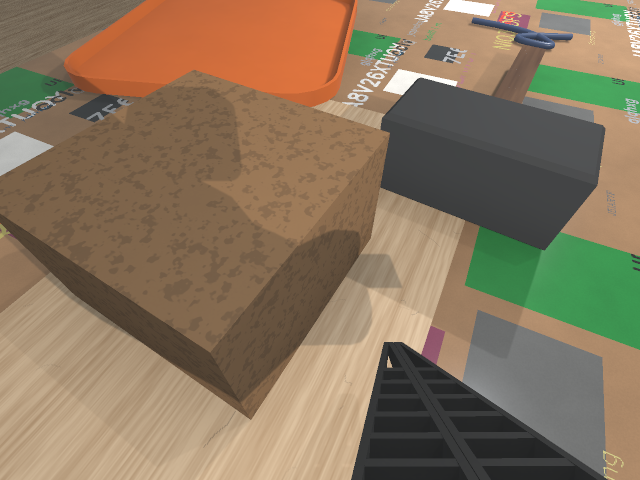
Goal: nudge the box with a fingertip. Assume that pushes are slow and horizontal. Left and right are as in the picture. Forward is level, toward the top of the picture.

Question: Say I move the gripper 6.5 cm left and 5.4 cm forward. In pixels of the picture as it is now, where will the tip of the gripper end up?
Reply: (244, 240)

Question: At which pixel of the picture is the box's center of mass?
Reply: (218, 221)

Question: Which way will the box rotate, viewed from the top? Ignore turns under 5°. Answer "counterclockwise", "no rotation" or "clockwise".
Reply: no rotation
